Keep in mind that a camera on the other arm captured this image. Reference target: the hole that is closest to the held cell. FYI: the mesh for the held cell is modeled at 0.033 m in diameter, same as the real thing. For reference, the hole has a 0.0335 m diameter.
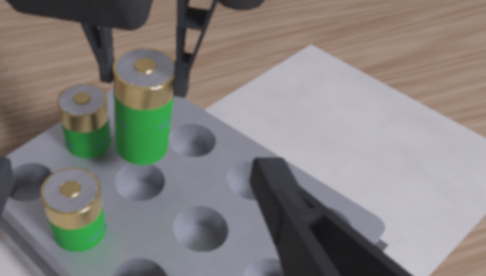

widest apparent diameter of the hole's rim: 50 px
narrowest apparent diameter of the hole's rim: 39 px
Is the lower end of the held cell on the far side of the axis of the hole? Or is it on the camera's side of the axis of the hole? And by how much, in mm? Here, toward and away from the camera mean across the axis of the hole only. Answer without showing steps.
far side, 5 mm
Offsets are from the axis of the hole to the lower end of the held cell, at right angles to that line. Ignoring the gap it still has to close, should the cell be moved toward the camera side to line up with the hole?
Yes
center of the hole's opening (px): (140, 180)
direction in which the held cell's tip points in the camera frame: [-0.01, 0.59, 0.81]
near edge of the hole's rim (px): (140, 201)
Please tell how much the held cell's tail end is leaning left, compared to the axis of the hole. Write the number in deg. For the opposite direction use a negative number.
-2
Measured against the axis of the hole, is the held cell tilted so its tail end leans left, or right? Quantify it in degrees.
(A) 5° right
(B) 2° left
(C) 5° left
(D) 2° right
D
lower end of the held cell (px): (141, 144)
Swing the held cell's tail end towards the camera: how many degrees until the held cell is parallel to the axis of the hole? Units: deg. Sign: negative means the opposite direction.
-3
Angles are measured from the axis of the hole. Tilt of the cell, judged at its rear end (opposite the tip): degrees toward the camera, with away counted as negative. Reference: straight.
3°
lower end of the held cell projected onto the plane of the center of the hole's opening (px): (142, 175)
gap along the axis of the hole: 30 mm
